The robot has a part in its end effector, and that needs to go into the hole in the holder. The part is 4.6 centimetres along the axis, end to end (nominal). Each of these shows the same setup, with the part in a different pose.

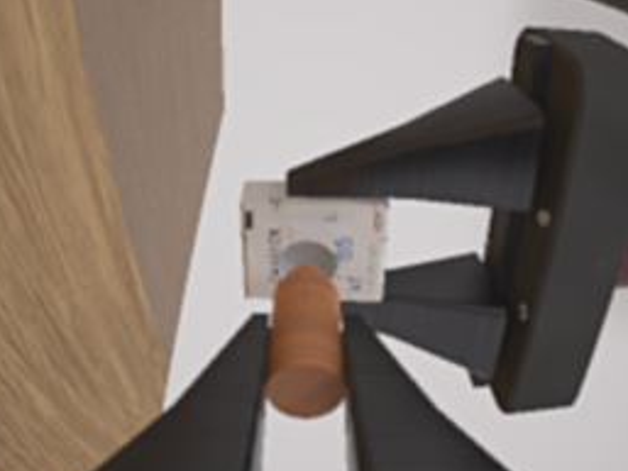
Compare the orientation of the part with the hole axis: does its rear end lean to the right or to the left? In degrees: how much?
0°

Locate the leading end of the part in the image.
[306, 275]

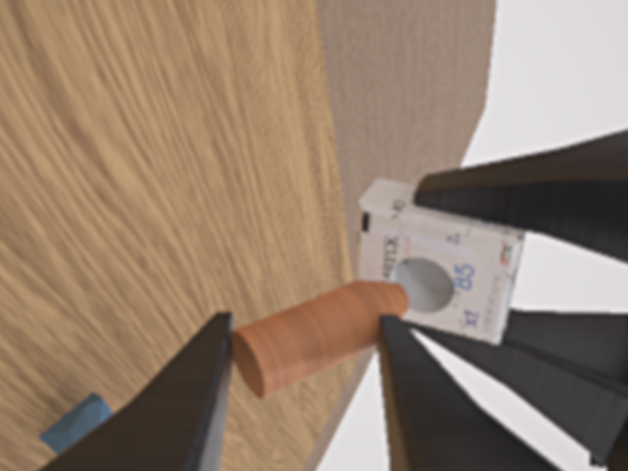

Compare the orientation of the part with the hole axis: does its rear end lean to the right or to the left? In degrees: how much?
30° left

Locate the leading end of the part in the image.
[399, 297]

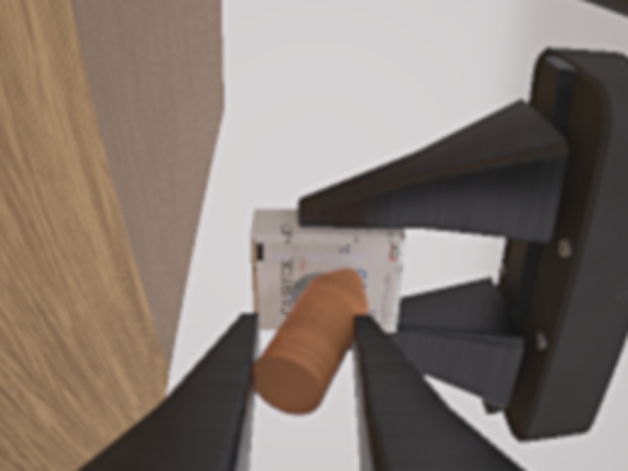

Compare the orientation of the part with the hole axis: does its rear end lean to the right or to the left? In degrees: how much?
20° left

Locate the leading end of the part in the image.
[348, 280]

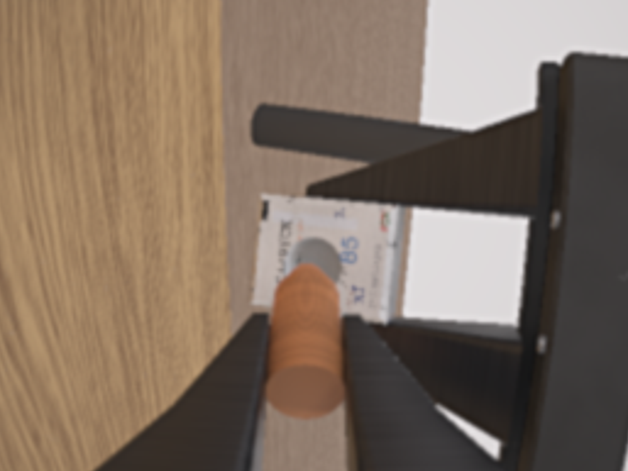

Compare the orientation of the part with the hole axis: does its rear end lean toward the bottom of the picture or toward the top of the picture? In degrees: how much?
34° down

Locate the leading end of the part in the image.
[306, 275]

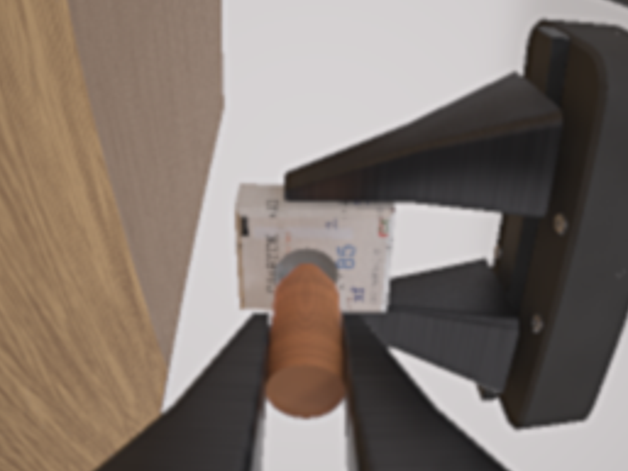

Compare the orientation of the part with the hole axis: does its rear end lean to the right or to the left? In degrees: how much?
0°

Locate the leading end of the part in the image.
[306, 275]

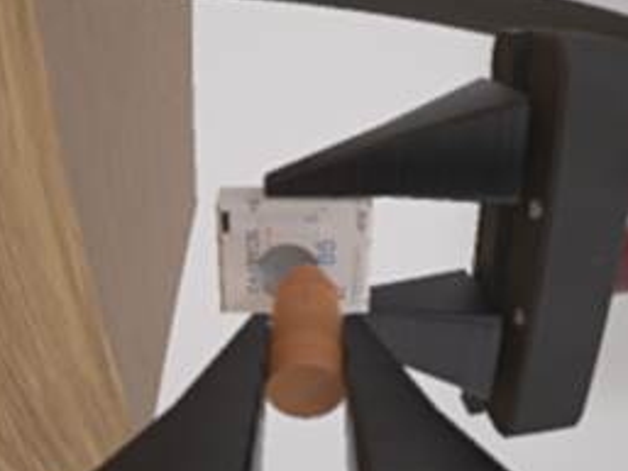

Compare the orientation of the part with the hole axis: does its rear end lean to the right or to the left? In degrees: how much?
3° left

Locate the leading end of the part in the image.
[306, 275]

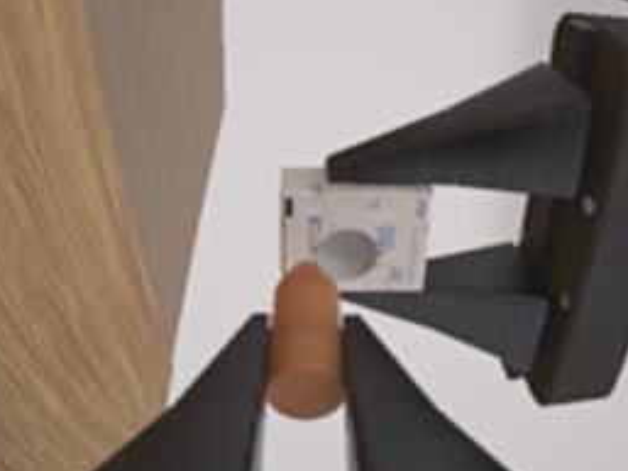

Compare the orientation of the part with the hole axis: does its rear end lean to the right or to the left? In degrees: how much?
0°

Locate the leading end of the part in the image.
[306, 272]

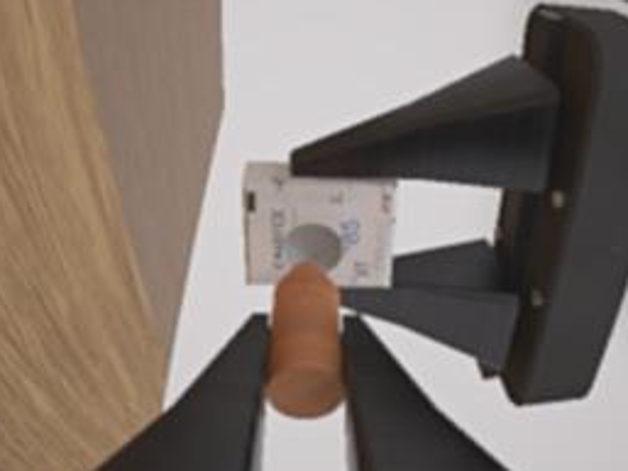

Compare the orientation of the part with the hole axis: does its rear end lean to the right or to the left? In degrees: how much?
0°

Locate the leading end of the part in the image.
[306, 273]
